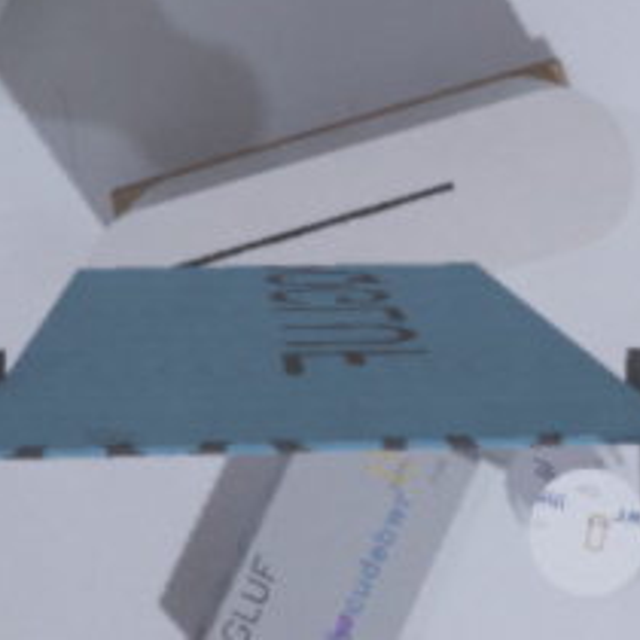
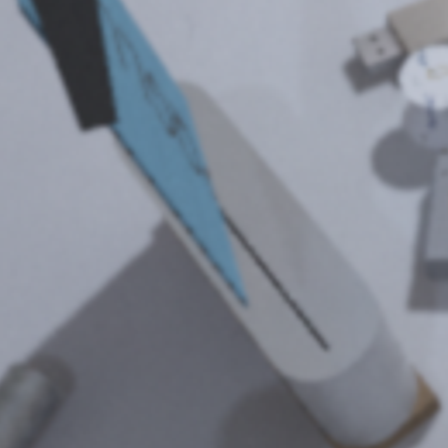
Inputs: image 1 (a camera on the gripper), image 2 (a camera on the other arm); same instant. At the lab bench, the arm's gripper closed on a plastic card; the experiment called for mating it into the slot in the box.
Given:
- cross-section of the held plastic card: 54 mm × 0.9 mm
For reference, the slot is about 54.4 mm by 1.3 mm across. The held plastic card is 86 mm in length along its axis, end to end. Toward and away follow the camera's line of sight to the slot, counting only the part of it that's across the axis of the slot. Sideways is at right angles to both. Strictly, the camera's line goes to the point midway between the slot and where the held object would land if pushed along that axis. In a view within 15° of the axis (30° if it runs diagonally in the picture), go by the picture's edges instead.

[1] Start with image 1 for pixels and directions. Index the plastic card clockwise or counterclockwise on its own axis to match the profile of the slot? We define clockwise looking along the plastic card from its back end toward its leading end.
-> Counterclockwise
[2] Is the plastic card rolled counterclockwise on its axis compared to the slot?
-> No
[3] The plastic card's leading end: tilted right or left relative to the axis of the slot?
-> Left
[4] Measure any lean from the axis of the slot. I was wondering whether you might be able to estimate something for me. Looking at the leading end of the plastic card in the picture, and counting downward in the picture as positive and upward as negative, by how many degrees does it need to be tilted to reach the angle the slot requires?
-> -2°
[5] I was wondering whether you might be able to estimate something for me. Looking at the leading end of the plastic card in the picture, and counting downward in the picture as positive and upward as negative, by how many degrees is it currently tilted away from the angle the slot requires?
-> +2°
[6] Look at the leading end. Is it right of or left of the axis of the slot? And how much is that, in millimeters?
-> 0 mm
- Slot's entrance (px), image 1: x=286, y=235
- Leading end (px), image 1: x=279, y=268
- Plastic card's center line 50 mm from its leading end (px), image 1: x=301, y=344
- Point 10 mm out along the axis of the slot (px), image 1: x=284, y=246
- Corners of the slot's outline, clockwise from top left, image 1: x=124, y=280, x=445, y=183, x=447, y=191, x=126, y=288
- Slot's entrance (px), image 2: x=257, y=259
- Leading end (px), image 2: x=214, y=196
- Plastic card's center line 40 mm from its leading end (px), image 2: x=129, y=75
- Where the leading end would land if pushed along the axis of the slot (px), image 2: x=256, y=259
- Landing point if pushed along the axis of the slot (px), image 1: x=286, y=234
